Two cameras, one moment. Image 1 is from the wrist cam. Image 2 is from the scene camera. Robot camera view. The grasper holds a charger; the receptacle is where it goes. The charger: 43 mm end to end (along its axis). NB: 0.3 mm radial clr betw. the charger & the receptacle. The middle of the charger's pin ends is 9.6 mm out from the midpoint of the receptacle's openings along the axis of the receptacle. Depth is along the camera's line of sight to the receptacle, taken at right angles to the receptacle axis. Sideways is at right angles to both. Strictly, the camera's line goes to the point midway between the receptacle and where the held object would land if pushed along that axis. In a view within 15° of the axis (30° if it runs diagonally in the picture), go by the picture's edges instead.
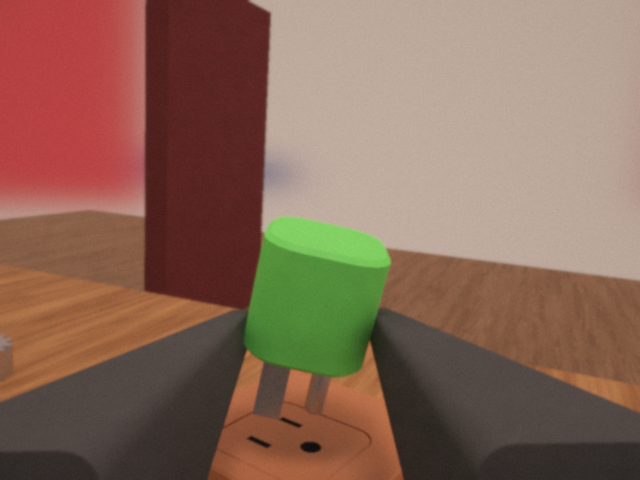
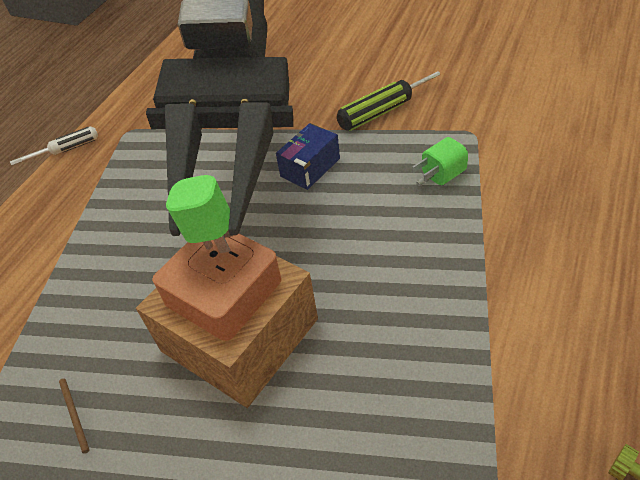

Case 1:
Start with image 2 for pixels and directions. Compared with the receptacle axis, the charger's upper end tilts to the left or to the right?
Left
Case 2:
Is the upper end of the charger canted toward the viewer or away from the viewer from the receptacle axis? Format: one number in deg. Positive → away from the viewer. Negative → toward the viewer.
+8
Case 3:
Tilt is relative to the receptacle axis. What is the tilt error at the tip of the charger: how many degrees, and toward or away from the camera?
8° toward the camera
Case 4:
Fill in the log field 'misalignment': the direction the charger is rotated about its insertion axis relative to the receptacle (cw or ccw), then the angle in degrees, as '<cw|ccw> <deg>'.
ccw 35
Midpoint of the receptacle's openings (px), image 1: [291, 438]
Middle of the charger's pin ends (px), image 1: [289, 405]
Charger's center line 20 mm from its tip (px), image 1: [306, 331]
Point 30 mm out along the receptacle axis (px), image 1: [298, 323]
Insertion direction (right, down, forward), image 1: [-0.06, 0.98, 0.18]
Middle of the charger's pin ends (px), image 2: [219, 245]
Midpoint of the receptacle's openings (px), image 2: [220, 257]
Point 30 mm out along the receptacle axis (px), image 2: [209, 224]
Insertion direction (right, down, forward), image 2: [0.10, 0.65, 0.75]
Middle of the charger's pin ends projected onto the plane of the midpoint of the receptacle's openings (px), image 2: [222, 255]
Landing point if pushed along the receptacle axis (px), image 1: [287, 441]
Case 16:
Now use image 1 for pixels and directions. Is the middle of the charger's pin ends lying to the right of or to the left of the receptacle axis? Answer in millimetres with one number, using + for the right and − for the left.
-1
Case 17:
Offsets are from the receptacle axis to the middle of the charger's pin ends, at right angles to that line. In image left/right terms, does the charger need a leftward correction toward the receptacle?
No
